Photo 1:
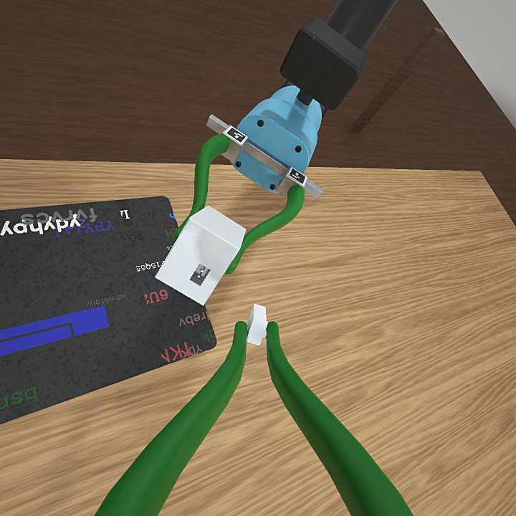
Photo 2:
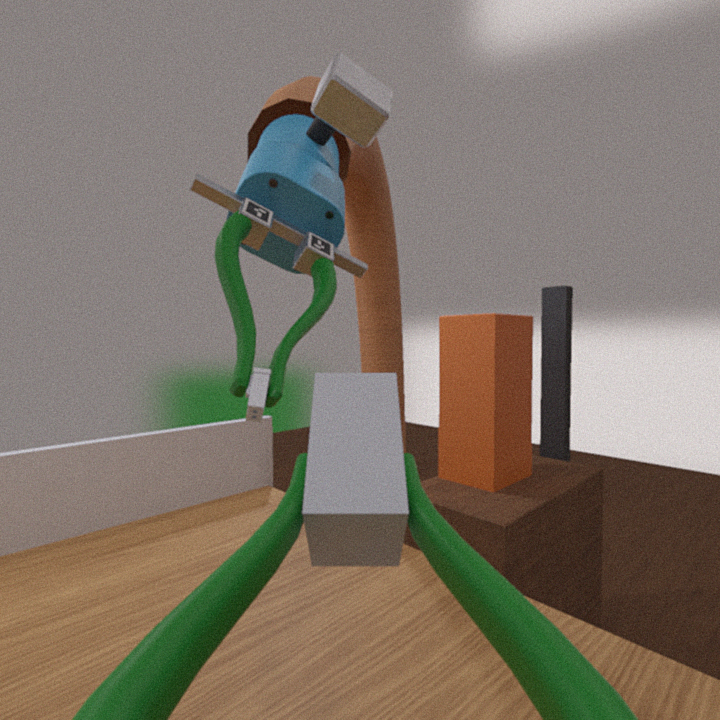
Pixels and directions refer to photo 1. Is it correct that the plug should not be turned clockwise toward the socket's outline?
No
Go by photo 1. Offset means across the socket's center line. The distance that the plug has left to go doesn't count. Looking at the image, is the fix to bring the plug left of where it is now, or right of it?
The fix is to bring it left.
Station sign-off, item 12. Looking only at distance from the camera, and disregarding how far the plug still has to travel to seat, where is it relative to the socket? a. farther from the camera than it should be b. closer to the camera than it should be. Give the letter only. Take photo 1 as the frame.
a
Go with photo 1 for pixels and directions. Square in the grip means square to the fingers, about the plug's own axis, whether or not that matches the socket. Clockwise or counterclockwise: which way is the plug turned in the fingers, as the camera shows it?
clockwise
